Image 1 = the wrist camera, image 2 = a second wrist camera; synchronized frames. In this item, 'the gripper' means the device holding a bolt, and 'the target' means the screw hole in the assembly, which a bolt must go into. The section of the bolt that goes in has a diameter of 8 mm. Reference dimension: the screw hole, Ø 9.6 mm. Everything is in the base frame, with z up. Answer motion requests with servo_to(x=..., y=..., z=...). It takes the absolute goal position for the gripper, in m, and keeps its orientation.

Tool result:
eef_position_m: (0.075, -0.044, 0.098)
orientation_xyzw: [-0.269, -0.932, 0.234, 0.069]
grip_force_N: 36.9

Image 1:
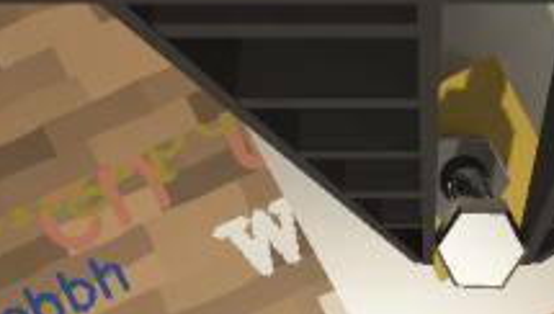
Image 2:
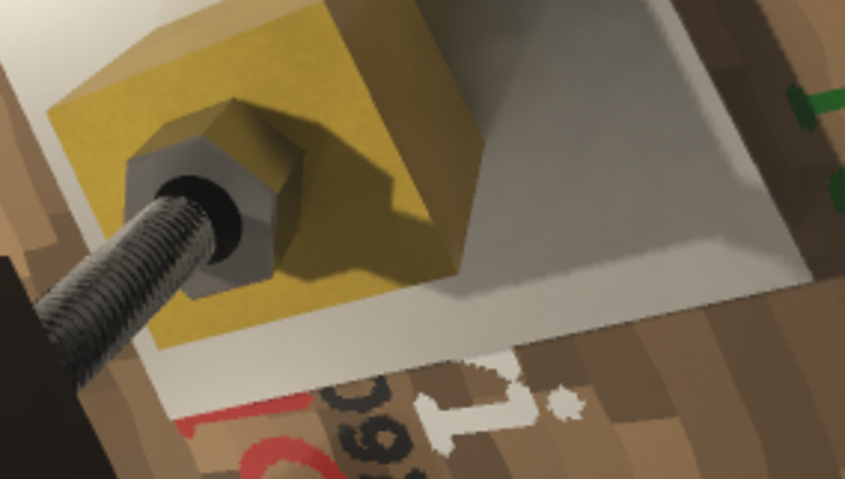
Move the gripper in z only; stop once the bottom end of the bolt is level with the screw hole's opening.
servo_to(x=0.075, y=-0.044, z=0.097)
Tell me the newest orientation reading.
[-0.269, -0.932, 0.234, 0.069]
